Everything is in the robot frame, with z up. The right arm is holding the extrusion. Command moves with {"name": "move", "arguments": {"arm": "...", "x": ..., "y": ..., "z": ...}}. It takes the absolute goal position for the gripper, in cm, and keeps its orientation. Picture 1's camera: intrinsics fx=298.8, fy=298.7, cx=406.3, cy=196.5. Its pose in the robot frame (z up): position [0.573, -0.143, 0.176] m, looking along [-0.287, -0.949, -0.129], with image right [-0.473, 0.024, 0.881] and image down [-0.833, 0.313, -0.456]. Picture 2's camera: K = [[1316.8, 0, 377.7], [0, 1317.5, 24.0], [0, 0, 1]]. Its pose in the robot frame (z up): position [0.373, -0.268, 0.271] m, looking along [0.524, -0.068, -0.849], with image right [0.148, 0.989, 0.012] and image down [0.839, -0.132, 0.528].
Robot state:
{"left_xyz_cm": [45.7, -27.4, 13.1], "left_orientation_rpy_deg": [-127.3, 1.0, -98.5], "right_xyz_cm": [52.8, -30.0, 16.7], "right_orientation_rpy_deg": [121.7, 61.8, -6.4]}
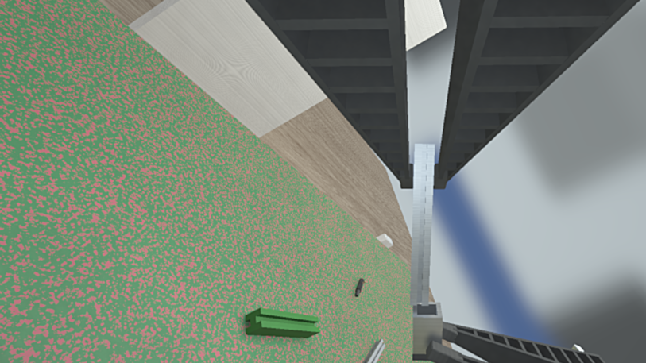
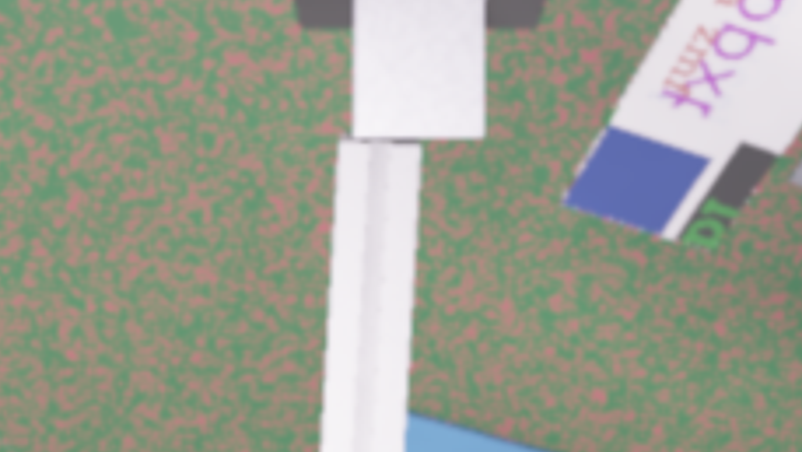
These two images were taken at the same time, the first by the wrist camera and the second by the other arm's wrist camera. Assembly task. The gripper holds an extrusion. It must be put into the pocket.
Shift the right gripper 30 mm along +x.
{"name": "move", "arguments": {"arm": "right", "x": 55.8, "y": -30.0, "z": 16.7}}
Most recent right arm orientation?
[121.7, 61.8, -6.4]
